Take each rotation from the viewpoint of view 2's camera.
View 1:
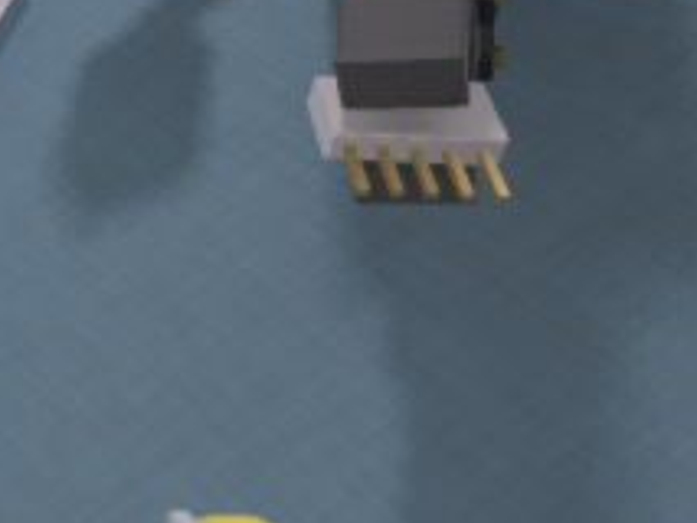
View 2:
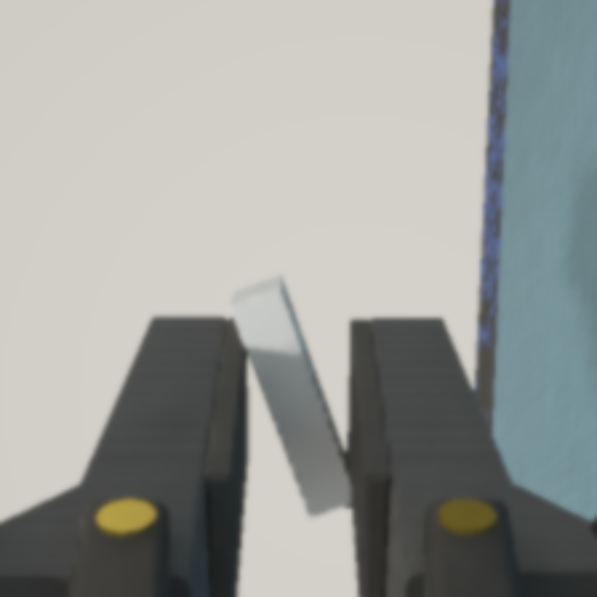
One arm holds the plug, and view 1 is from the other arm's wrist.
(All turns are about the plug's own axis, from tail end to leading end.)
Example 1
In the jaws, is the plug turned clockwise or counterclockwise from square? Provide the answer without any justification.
Counterclockwise
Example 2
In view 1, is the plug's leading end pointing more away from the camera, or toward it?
Toward
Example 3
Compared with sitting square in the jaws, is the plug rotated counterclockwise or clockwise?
Counterclockwise
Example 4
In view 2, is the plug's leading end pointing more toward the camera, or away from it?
Away
